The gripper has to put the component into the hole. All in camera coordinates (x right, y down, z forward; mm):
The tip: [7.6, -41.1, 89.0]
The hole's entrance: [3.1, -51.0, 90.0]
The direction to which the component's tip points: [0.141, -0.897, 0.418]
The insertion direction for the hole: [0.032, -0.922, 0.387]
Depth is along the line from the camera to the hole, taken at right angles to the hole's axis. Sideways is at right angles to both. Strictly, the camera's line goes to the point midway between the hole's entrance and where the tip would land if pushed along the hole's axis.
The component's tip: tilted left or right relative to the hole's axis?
Right
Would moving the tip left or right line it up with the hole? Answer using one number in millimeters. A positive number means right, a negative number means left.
-4.7
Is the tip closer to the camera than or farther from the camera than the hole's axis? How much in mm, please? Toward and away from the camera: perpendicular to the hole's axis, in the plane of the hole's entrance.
3.1 mm farther
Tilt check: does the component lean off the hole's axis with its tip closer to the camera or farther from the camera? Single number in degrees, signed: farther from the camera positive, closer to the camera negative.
3
